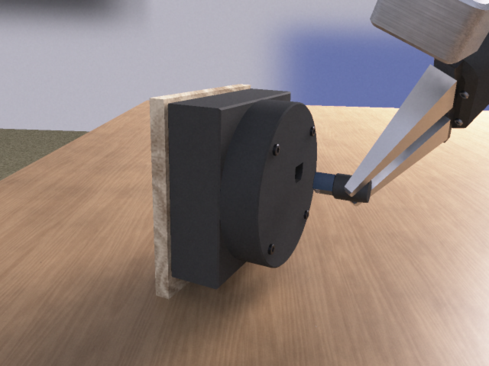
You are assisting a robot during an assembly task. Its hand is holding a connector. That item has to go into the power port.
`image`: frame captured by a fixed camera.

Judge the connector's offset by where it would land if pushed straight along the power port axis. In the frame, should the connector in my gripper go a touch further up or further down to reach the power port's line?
up
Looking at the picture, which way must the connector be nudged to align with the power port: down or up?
Up
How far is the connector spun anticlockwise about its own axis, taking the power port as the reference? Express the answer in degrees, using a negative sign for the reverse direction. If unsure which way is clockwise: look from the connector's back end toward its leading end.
-33.3
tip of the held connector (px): (315, 182)
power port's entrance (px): (298, 173)
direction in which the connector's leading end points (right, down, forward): [-0.91, -0.14, 0.38]
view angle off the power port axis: 72.3°
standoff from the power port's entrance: 11 mm
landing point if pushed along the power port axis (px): (298, 180)
